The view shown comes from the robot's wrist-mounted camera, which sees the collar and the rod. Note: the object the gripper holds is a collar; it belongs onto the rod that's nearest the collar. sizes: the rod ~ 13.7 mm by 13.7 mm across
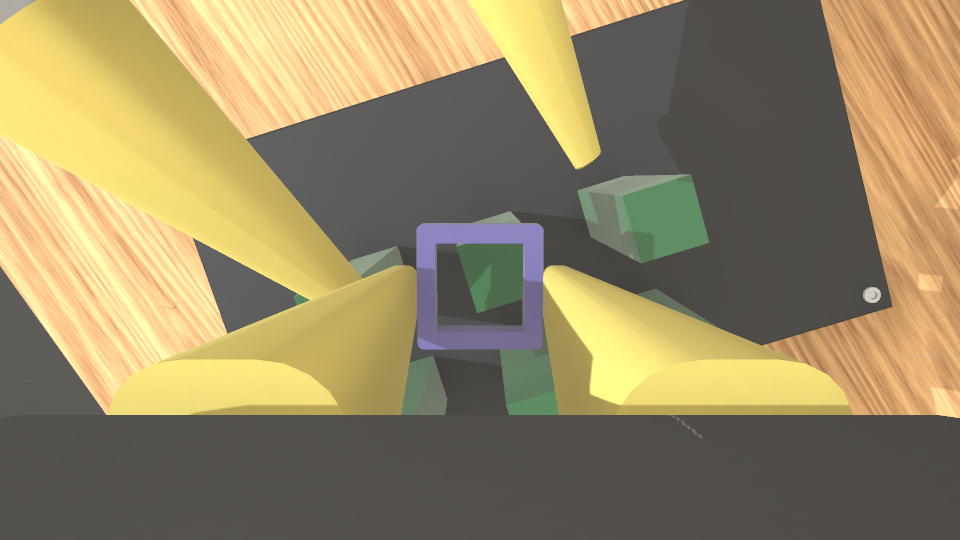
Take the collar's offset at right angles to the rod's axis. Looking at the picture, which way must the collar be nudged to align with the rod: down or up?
Up
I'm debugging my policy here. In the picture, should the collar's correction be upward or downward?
Upward
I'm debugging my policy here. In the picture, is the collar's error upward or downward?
Downward
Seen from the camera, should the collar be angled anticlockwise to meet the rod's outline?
Yes
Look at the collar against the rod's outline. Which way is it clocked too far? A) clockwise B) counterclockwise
A
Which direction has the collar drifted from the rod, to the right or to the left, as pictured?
It has drifted to the left.
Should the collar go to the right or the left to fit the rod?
It should go to the right.
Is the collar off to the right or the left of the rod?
It's off to the left.
